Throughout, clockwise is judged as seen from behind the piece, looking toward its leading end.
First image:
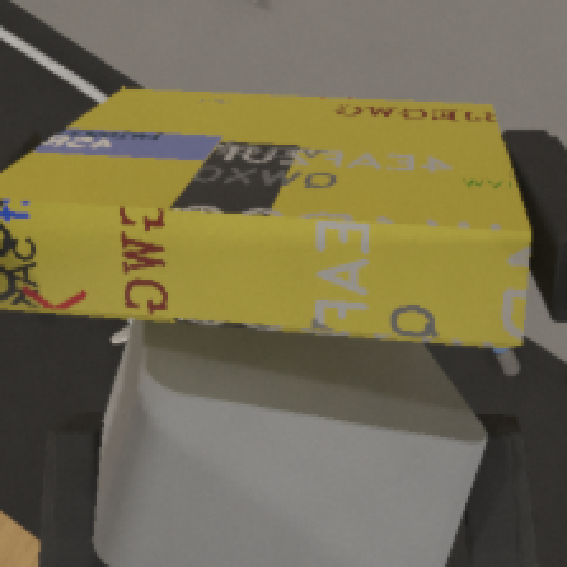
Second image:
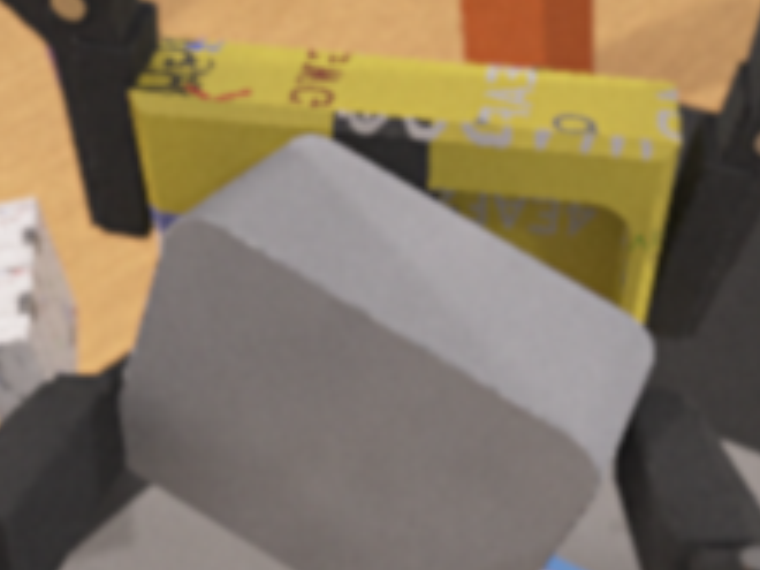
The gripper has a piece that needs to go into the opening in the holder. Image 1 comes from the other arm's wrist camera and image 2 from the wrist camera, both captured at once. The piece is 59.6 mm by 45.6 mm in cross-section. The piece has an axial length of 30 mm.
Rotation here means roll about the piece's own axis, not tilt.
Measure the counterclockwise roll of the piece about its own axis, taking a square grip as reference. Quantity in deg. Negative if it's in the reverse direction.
-22
